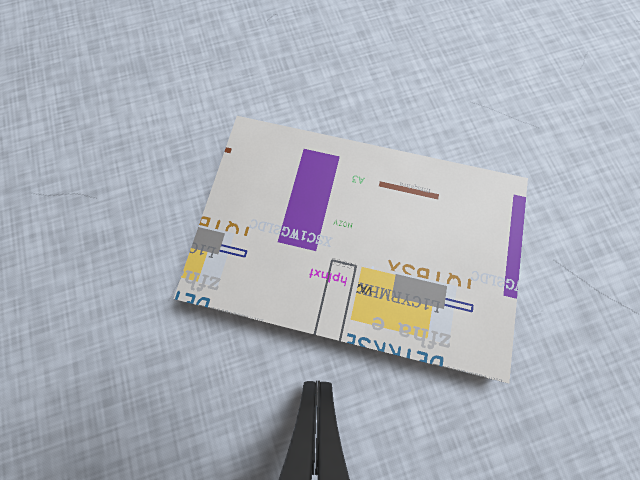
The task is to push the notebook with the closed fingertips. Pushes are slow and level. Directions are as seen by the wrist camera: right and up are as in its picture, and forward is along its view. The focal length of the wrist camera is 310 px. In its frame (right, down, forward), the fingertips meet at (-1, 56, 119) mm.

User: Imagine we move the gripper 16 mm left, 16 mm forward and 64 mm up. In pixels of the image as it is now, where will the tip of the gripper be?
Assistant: (281, 221)

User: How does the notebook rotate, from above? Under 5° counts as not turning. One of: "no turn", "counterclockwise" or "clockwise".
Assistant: clockwise

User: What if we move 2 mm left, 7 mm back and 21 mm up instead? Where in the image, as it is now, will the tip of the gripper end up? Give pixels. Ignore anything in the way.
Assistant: (311, 337)

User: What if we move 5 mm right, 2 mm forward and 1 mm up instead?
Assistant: (330, 382)

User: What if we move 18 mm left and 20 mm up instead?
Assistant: (272, 333)

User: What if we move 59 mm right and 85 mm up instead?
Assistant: (470, 166)
